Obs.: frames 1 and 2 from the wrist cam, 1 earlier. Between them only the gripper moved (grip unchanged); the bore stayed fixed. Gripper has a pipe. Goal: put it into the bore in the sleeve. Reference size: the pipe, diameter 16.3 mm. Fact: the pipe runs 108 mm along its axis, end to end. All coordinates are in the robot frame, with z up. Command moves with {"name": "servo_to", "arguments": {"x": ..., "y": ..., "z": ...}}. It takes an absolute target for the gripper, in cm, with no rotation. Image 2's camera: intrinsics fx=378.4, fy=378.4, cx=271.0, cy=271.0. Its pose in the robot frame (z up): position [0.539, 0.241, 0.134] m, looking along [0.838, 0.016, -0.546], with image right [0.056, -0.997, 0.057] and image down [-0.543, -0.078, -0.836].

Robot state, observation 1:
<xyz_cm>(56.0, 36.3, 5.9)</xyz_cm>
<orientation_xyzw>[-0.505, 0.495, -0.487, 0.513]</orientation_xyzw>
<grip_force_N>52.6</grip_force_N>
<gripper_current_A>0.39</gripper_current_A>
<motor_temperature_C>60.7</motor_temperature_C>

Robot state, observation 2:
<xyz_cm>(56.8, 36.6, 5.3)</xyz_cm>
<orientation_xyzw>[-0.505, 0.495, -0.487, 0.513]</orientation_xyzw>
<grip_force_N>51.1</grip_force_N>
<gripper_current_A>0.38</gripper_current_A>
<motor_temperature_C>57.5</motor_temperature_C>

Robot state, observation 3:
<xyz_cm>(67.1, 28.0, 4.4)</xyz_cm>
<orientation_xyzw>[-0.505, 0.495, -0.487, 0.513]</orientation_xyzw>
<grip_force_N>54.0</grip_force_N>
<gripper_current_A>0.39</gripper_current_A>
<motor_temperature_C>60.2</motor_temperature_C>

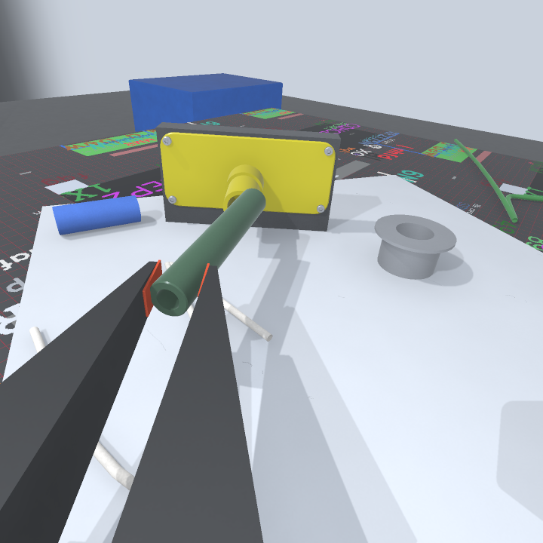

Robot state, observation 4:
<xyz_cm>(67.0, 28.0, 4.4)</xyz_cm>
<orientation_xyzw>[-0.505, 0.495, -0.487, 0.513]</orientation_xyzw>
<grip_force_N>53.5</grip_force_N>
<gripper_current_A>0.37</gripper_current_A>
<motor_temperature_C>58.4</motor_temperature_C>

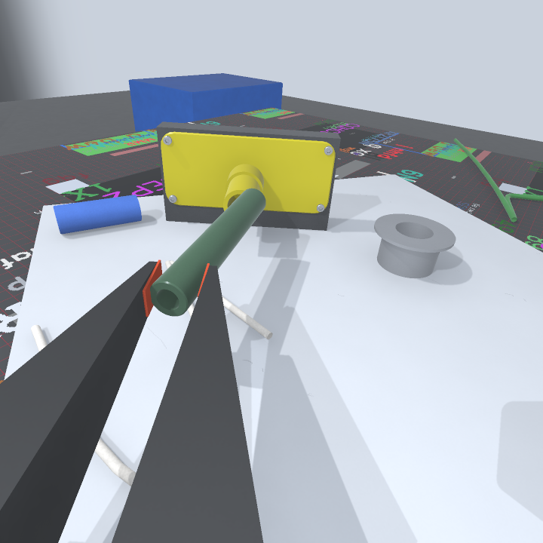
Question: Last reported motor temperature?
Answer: 58.4 C
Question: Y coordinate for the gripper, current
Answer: 28.0
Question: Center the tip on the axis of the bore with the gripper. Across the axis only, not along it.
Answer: {"name": "servo_to", "arguments": {"x": 67.0, "y": 28.8, "z": 3.8}}
